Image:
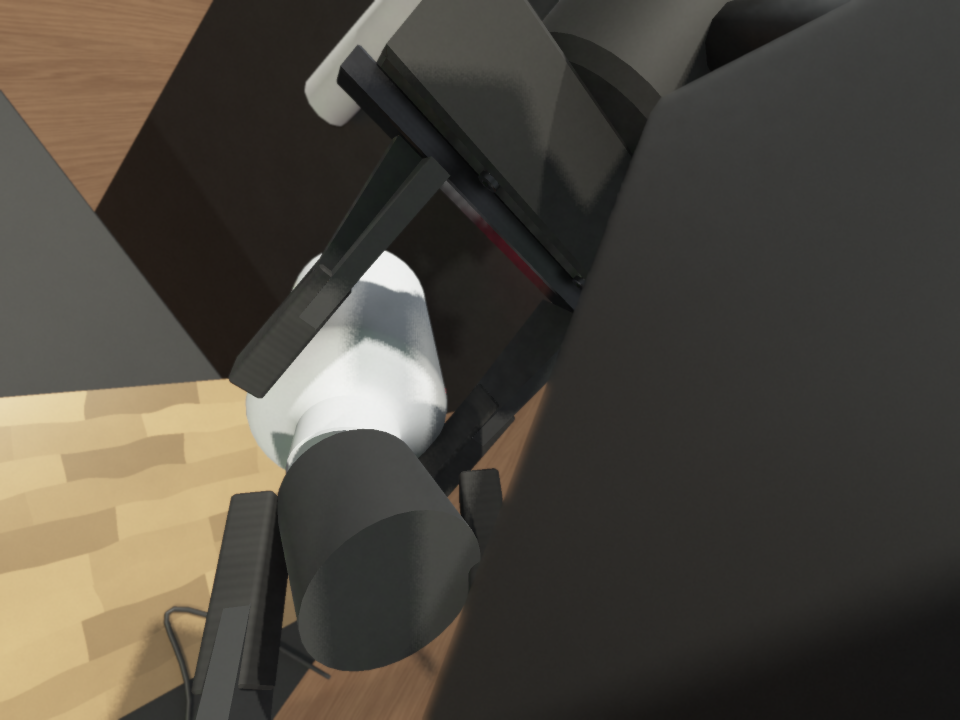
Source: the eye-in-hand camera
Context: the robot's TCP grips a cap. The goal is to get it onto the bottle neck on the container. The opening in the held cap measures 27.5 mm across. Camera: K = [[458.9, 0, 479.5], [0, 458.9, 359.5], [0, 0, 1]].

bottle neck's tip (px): (345, 473)
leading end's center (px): (352, 492)
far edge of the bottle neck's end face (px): (342, 512)
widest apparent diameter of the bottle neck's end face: 112 px
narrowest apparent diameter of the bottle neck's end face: 82 px
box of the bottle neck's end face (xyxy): [287, 430, 400, 512]
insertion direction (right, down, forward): [-0.19, -0.48, 0.86]
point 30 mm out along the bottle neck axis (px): (334, 594)
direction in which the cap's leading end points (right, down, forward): [-0.48, -0.31, 0.82]
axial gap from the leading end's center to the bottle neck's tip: 6.5 mm
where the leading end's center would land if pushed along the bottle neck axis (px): (354, 472)
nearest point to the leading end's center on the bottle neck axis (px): (343, 494)
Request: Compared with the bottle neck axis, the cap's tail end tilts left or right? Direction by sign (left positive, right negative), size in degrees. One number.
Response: -16
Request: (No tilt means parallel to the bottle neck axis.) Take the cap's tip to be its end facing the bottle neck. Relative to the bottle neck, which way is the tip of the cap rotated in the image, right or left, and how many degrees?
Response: Left, 16 degrees
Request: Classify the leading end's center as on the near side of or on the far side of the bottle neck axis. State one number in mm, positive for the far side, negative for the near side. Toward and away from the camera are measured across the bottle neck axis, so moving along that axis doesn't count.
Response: -0.5
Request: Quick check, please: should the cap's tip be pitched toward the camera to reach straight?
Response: Yes
